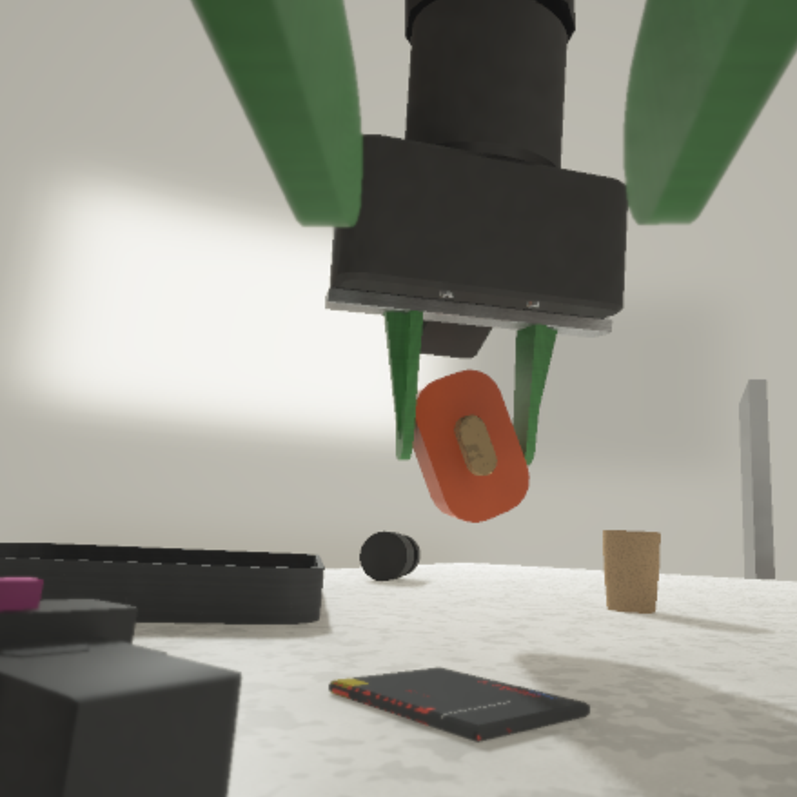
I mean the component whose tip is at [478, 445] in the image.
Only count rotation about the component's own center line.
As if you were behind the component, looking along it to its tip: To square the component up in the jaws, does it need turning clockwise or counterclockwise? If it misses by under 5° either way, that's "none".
Counterclockwise
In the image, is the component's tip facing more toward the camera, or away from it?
Toward
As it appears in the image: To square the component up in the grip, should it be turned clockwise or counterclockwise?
Clockwise
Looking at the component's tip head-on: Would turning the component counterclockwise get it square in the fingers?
No
